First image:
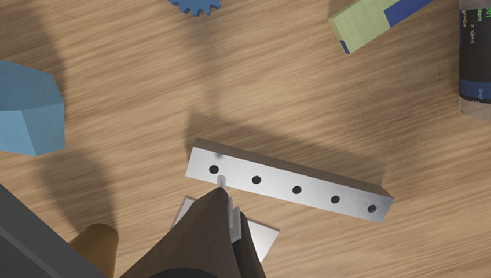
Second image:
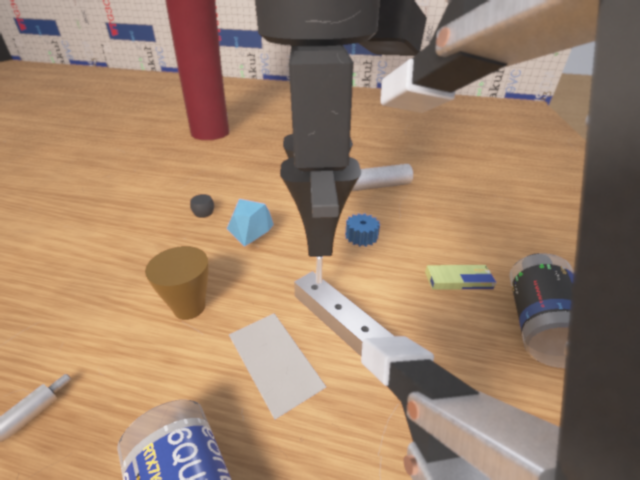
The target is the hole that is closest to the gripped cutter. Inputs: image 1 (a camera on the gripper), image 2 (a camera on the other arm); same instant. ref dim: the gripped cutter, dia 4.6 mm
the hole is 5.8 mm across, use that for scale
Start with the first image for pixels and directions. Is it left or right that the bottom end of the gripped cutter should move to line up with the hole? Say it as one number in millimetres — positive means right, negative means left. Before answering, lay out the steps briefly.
Leading end at (221, 178), hole at (214, 169)
Gap along the axis ≈ 8.5 mm
Pushed straight in, it lands at (221, 171)
Its miss has a component of 7.6 px right
Scale that way ≈ 1.8 px/mm
Offset = 7.6 / 1.8 = 4.2 mm
Answer: -4.2
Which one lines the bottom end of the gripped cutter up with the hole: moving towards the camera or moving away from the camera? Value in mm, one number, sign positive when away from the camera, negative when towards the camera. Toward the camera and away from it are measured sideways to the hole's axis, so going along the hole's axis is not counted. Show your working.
The first image: leading end at (221, 178), hole at (214, 169)
The second image: leading end at (319, 281), hole at (314, 287)
Let g be the gap along the axis, d the offset away from the first image's camera, and s the offset to the right in the first image
s ≈ 4.2 mm
In the first image it looks 4.4 mm out along the axis: 0.44 g + 0.9 d - 0.03 s = 4.4
In the second image it looks 3.7 mm out along the axis: 0.7 g - 0.59 d - 0.4 s = 3.7
Solving: g = 8.4 mm, d = 0.9 mm
Answer: -0.9
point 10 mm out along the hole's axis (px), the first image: (213, 177)
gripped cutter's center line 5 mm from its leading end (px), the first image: (221, 182)
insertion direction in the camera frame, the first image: [-0.07, -0.34, 0.94]
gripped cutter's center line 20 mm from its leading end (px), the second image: (319, 260)
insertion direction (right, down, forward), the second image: [-0.02, 0.81, 0.59]
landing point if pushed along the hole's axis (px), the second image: (318, 290)
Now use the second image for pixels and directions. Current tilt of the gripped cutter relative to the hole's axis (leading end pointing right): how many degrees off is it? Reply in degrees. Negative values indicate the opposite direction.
0
